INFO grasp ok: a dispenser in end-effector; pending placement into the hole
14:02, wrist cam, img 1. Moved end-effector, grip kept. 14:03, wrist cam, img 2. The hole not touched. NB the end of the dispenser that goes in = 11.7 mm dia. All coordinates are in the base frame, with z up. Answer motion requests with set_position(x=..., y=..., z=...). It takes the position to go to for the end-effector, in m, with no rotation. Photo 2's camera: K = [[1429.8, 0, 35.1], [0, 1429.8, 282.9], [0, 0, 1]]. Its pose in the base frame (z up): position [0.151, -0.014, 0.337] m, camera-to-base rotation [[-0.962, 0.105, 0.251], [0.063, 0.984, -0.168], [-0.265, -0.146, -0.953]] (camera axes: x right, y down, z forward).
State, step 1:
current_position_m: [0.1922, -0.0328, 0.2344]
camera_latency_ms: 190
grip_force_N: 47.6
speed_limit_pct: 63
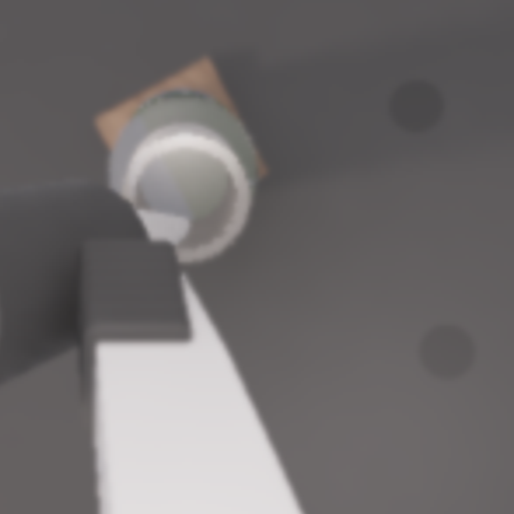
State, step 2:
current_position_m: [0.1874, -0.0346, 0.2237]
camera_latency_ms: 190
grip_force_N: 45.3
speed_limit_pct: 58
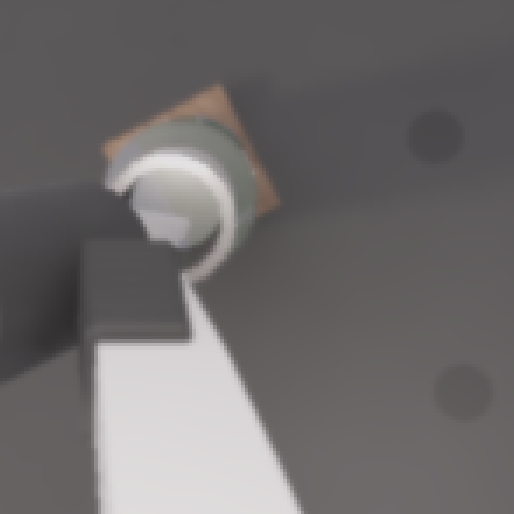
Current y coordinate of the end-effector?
-0.0346 m

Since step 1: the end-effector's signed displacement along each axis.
[-0.0048, -0.0018, -0.0107]

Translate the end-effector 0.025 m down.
set_position(x=0.1874, y=-0.0346, z=0.1987)

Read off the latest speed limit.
58%
